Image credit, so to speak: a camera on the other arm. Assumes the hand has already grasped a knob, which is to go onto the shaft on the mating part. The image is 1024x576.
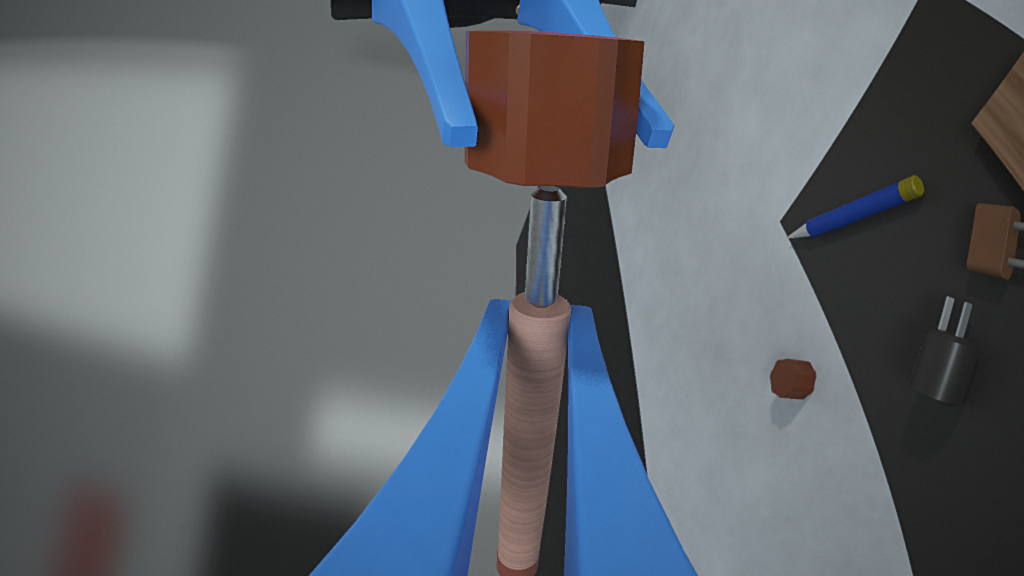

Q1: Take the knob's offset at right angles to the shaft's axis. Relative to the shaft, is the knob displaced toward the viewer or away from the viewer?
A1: Toward the viewer
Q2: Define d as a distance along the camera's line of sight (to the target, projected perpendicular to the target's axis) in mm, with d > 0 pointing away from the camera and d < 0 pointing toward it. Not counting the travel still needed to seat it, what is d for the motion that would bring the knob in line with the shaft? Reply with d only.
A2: 1.8
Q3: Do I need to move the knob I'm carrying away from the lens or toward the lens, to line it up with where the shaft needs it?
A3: I need to move it away from the lens.
